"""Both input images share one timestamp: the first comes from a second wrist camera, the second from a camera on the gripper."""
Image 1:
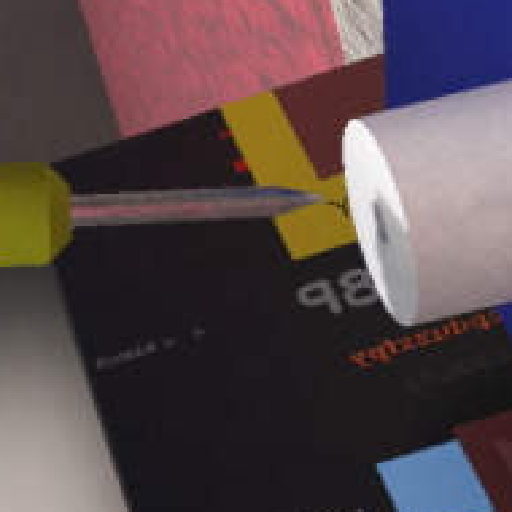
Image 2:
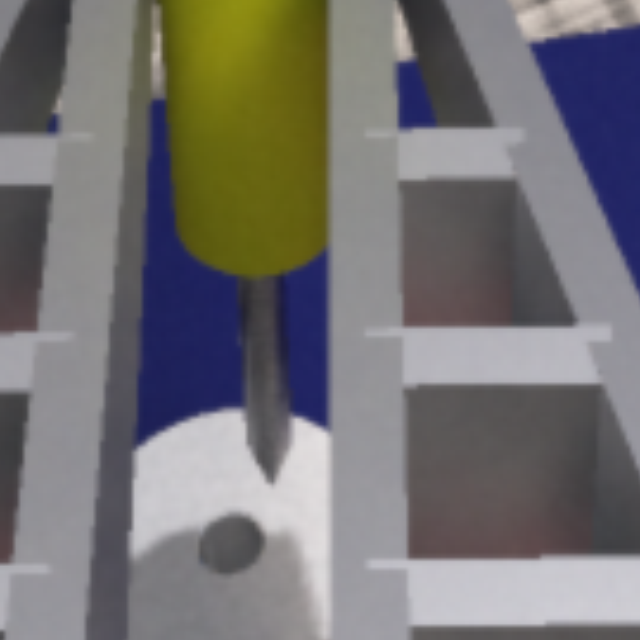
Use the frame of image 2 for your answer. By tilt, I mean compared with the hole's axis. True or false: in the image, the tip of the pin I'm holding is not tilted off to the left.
False
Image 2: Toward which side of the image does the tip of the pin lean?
Left
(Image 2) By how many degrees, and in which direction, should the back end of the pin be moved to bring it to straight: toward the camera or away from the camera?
4.3°, toward the camera
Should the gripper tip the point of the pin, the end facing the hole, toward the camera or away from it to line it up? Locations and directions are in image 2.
Away from it
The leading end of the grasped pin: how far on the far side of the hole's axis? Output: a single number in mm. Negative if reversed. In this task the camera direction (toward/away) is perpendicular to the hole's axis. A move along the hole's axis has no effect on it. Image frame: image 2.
0.1
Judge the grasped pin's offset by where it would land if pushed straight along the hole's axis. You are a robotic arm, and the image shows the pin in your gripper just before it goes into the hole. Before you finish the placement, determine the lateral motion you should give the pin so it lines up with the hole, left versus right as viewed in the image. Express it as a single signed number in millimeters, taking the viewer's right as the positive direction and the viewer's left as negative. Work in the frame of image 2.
-3.5 mm
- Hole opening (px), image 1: (378, 223)
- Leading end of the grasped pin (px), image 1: (322, 198)
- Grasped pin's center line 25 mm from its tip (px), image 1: (21, 213)
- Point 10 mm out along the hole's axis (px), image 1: (261, 252)
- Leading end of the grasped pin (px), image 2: (271, 482)
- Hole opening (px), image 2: (229, 542)
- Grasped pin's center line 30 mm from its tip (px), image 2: (252, 121)
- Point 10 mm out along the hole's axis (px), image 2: (195, 455)
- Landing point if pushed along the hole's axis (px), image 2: (285, 518)
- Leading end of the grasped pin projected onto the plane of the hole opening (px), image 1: (373, 185)
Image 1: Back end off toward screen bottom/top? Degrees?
Toward screen top, 11.3°
